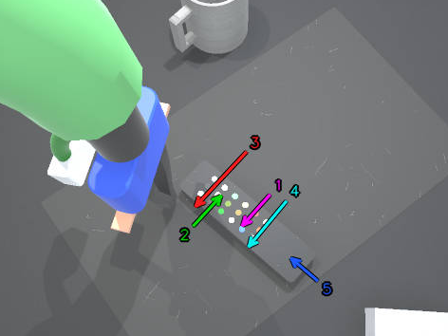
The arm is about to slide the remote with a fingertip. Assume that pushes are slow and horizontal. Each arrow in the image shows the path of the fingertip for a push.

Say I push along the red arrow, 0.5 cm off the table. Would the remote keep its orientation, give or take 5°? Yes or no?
No
